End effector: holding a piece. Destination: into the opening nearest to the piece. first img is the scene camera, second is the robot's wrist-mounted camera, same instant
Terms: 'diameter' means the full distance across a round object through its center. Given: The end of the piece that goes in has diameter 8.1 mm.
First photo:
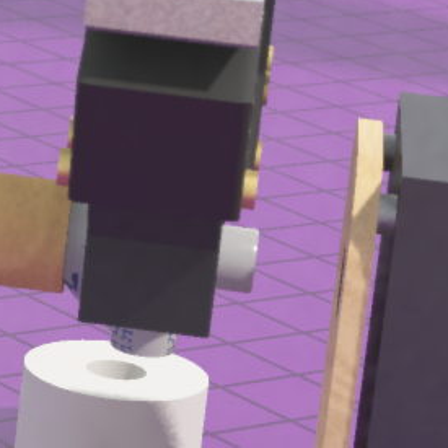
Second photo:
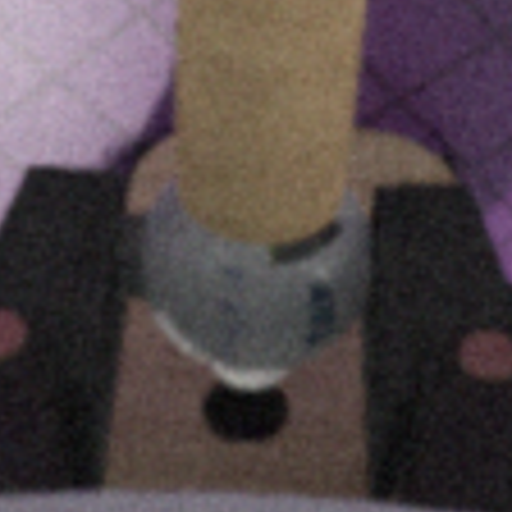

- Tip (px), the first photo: [255, 261]
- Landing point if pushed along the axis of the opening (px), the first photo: [342, 272]
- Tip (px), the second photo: [251, 356]
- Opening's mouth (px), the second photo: [245, 408]
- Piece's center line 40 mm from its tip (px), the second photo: [268, 26]
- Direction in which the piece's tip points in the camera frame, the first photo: [0.99, 0.12, -0.11]
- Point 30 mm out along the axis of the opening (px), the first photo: [102, 253]
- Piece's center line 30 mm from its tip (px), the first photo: [18, 231]

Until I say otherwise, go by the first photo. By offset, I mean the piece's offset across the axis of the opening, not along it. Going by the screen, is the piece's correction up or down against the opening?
The correction is down on the screen.

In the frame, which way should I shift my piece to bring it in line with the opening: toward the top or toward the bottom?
bottom
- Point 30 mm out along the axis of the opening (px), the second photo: [255, 209]
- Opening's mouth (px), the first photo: [340, 284]
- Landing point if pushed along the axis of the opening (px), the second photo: [247, 419]

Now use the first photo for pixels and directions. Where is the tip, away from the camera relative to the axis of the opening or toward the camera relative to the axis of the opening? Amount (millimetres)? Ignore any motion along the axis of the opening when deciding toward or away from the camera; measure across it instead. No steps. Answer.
Toward, 0.1 mm
